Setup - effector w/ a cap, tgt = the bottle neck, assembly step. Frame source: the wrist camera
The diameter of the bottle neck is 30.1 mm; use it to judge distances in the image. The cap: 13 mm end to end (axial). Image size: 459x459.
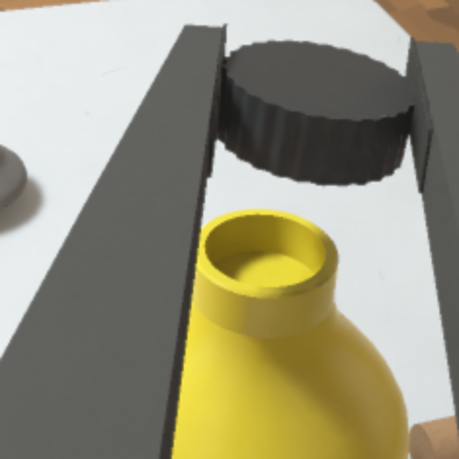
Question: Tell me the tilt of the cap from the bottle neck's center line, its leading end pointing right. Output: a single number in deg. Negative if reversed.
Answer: -5
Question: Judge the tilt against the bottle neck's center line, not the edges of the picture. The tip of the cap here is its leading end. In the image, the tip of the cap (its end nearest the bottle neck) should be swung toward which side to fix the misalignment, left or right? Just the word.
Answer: right
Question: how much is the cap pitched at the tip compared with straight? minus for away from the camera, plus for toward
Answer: +5°
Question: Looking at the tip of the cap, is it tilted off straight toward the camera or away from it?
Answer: Toward
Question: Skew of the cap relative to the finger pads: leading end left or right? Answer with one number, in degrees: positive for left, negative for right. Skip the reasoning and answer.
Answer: 5
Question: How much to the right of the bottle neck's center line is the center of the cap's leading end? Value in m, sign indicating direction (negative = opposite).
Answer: 0.0065
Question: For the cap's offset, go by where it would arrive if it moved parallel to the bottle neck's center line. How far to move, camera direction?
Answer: 2.5 mm away from the camera.
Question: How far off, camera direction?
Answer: 2.5 mm too close to the camera.
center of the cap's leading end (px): (308, 139)
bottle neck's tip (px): (265, 248)
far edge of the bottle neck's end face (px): (269, 209)
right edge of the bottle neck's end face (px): (336, 255)
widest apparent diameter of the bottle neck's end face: 142 px
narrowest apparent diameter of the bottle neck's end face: 84 px
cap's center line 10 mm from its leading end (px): (317, 91)
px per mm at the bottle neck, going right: 4.9
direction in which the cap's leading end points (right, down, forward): [-0.14, 0.92, 0.35]
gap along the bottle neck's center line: 0.0278 m
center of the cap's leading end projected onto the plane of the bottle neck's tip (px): (296, 259)
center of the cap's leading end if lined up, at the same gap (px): (274, 129)
